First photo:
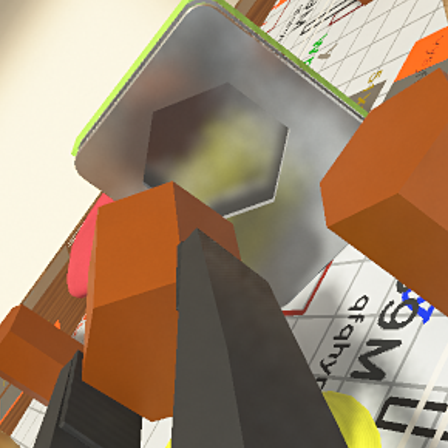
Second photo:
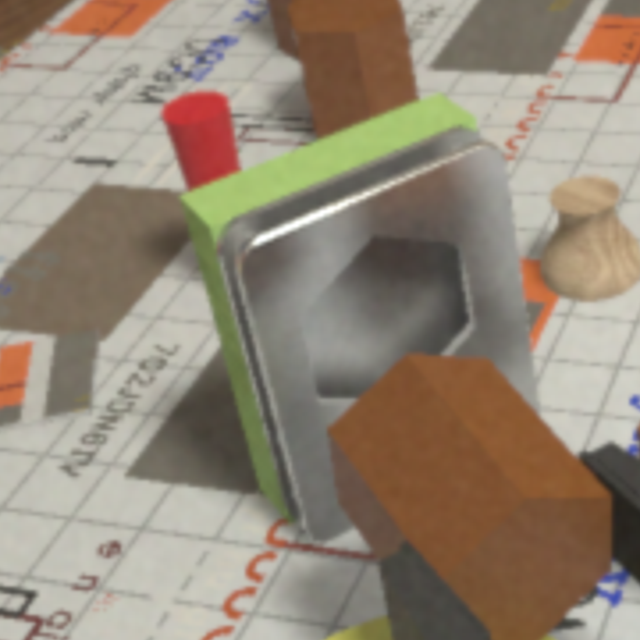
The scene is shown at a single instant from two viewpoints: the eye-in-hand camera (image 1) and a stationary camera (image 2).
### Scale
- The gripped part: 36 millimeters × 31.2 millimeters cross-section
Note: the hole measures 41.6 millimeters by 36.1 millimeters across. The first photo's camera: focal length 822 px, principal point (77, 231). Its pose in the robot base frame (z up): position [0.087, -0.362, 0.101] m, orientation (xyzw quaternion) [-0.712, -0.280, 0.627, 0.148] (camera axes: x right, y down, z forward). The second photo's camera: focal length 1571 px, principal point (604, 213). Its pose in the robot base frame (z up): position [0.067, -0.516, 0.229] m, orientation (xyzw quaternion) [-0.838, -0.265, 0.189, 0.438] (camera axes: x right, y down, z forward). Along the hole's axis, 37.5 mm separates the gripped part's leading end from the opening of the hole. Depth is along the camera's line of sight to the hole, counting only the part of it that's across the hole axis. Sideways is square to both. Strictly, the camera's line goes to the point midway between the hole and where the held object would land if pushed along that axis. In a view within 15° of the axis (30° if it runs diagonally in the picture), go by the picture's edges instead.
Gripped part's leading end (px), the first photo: (159, 248)
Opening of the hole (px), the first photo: (214, 157)
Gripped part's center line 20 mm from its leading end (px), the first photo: (162, 298)
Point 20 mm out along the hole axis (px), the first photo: (217, 185)
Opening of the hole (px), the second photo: (391, 322)
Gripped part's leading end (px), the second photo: (413, 430)
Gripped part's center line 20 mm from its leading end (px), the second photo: (470, 502)
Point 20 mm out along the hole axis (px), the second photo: (442, 370)
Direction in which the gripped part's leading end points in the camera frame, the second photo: [-0.55, -0.51, 0.66]
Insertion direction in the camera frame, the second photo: [-0.58, -0.40, 0.71]
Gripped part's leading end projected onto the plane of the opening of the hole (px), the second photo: (316, 331)
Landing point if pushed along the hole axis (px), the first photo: (162, 187)
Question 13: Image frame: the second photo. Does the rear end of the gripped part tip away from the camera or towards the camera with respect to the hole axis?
Away
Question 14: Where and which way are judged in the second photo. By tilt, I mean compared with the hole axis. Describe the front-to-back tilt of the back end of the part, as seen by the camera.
Leaning away from the camera
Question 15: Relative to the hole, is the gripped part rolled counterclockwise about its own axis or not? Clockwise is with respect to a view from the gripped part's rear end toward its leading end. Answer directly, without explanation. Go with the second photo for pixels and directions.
No
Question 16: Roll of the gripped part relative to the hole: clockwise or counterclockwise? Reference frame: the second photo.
Clockwise
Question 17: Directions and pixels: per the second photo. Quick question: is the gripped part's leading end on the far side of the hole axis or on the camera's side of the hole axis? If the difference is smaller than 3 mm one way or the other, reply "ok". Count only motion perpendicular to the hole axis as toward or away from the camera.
Camera's side
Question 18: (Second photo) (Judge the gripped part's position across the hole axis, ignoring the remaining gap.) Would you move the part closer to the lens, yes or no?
No
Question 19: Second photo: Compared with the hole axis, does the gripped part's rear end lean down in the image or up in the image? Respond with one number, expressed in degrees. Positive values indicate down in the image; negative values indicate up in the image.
5
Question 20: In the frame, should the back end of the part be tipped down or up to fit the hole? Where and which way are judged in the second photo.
up
